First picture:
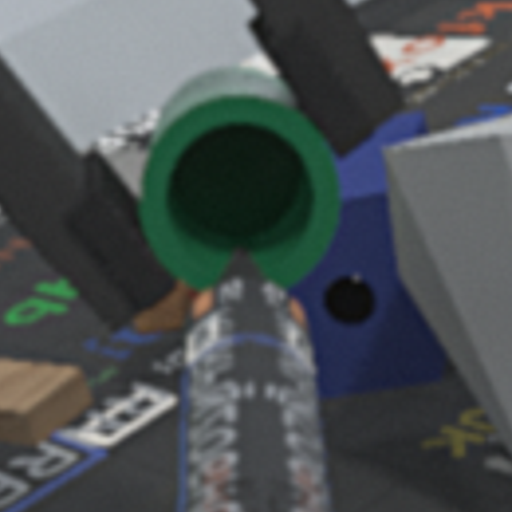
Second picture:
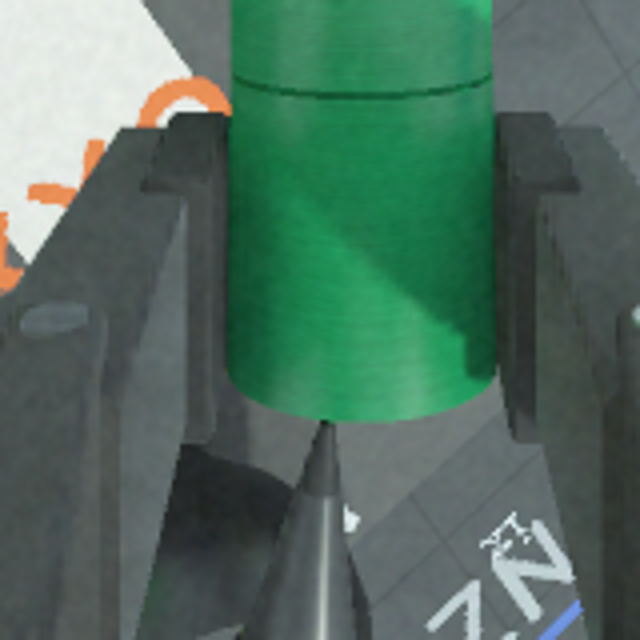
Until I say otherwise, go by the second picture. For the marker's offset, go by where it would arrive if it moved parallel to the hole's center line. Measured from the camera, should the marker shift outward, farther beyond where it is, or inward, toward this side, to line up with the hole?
Inward
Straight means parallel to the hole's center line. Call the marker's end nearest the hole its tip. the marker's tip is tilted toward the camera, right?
yes
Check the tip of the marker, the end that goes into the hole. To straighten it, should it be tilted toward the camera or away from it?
Away from it
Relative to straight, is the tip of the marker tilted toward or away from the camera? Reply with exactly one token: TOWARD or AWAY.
TOWARD
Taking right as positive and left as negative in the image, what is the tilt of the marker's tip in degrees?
7°
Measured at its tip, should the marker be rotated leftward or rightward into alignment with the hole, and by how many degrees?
Leftward, 7°
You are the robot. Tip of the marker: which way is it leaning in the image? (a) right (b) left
a
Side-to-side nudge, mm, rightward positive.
3.4 mm
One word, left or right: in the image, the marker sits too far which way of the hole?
left
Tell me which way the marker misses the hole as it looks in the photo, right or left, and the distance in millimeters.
Left, 3.4 millimeters
